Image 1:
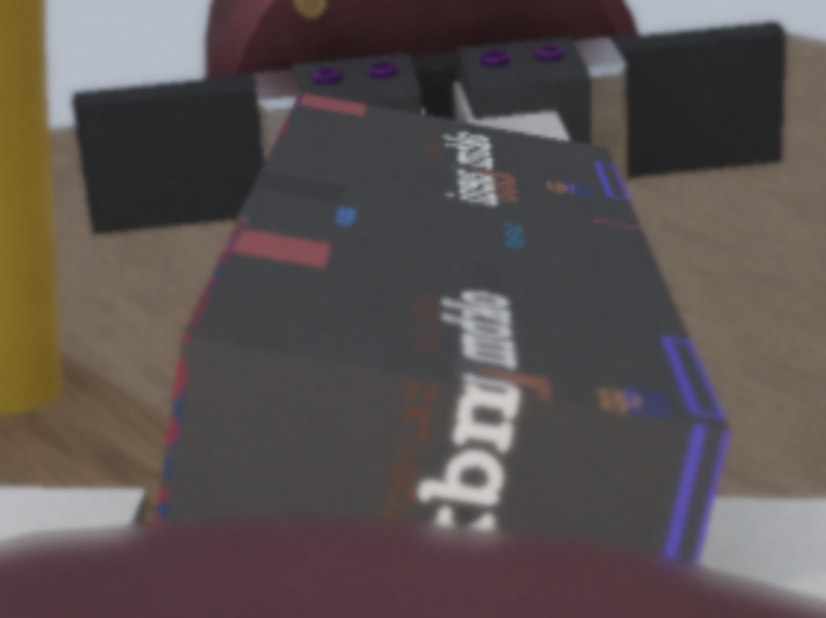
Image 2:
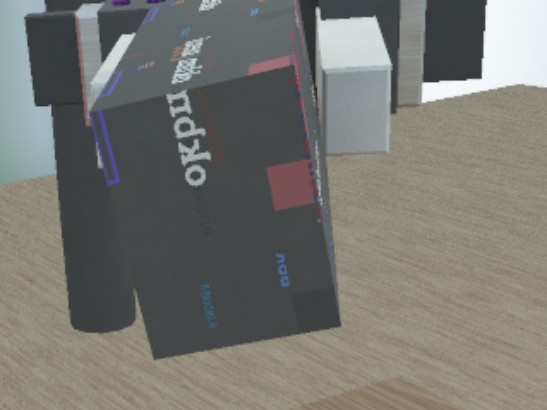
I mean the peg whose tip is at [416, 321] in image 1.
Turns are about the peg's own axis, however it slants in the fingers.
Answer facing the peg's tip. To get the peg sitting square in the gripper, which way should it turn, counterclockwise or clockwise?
Clockwise

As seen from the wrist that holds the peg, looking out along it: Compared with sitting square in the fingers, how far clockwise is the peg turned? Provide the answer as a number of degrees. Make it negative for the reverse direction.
9

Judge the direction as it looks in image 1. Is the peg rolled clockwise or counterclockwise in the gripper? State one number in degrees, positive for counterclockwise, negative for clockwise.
-9

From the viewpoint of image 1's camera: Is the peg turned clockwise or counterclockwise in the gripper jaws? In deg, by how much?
Clockwise, 9°
